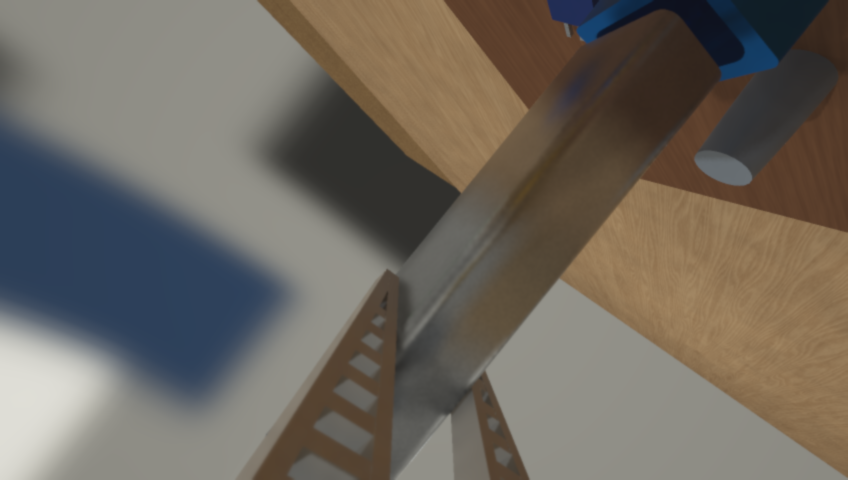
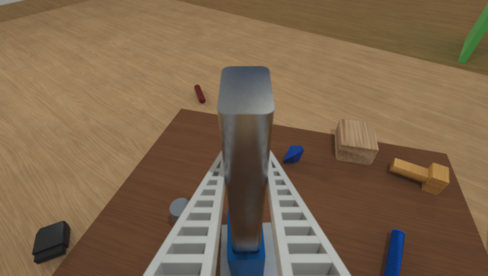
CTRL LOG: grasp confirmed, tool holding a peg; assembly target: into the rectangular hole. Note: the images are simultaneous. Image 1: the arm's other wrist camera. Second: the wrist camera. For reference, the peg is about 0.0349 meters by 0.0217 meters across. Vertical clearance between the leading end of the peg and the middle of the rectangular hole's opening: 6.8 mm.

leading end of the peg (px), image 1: [640, 63]
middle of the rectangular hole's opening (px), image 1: [660, 44]
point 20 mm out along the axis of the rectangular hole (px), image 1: [609, 108]
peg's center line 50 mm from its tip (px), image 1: [513, 220]
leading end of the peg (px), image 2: [246, 228]
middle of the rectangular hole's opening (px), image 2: [245, 232]
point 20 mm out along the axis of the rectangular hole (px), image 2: [244, 221]
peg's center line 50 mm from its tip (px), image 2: [246, 196]
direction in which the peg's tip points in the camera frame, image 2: [0.01, 0.70, 0.71]
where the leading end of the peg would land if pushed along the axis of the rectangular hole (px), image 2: [246, 232]
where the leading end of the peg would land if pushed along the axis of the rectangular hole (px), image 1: [657, 41]
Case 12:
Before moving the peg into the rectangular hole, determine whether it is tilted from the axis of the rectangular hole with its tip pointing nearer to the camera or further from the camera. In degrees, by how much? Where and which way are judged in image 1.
further, 1°
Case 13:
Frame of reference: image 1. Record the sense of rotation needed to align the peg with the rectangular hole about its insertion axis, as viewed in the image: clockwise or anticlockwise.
anticlockwise
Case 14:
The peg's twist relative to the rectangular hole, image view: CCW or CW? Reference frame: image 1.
CW
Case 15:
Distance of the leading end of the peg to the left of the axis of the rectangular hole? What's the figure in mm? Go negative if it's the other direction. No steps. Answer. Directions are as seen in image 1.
1.0
